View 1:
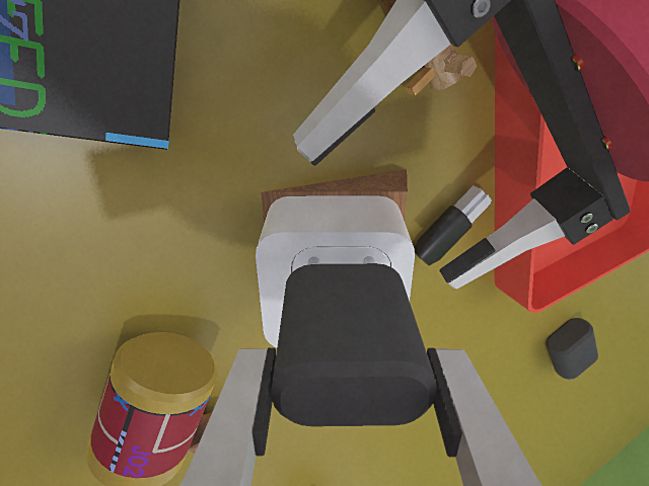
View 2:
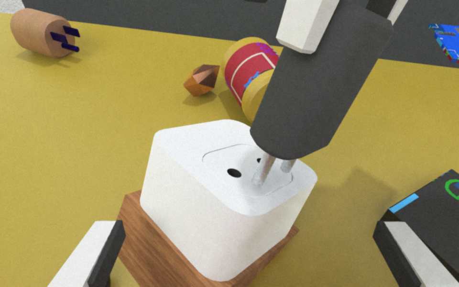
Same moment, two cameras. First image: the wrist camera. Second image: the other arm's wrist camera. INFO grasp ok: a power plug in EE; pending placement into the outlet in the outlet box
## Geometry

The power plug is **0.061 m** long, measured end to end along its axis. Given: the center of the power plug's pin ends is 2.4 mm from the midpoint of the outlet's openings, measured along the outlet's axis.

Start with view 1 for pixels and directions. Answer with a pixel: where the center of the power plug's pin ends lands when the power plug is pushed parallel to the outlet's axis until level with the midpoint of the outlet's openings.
[341, 257]
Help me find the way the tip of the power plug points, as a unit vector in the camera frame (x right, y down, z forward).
[-0.01, -0.46, 0.89]
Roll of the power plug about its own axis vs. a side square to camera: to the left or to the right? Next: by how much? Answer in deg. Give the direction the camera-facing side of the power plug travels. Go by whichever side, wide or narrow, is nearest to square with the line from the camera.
right, 5.3°
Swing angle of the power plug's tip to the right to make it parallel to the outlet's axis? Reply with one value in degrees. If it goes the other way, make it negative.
1.2
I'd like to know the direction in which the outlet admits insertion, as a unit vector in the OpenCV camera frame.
[0.01, -0.49, 0.87]
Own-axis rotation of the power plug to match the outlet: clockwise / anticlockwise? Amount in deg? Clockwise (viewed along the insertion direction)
0.0°
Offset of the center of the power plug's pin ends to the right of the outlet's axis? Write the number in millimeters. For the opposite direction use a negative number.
0
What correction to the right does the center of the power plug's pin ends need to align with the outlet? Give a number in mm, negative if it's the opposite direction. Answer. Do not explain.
0
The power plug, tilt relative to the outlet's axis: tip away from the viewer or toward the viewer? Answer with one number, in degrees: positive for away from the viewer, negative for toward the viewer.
1.8
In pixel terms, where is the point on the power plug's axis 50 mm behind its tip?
[351, 365]
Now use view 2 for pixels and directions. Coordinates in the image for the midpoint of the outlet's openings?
[249, 167]
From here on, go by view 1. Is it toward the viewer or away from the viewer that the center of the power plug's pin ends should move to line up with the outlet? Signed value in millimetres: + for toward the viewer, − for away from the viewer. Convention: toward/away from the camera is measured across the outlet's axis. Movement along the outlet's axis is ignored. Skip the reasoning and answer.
-10
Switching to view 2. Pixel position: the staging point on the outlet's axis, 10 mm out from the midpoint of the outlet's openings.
[258, 145]
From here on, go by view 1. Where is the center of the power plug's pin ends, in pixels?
[341, 261]
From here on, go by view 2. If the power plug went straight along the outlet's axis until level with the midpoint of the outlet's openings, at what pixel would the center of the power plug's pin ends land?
[269, 181]
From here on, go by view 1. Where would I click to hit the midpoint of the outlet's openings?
[341, 280]
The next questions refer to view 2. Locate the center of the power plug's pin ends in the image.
[271, 176]
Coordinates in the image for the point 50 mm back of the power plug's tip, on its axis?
[336, 46]
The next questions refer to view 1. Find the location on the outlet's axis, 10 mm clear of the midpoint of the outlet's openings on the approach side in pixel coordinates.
[341, 297]
